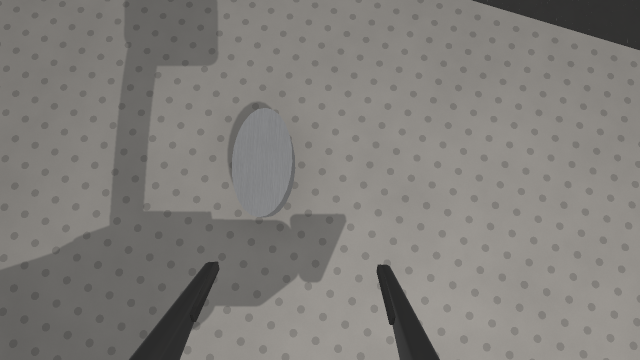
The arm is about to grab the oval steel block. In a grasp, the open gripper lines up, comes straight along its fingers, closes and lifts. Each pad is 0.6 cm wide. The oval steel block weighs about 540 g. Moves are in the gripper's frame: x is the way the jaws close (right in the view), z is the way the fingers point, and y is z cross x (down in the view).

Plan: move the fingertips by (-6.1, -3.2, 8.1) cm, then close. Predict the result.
A finger hits the oval steel block on the way in.

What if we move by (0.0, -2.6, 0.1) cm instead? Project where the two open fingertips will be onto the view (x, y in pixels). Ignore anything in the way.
(212, 225) and (382, 228)

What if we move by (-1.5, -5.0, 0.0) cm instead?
(171, 185) and (356, 188)
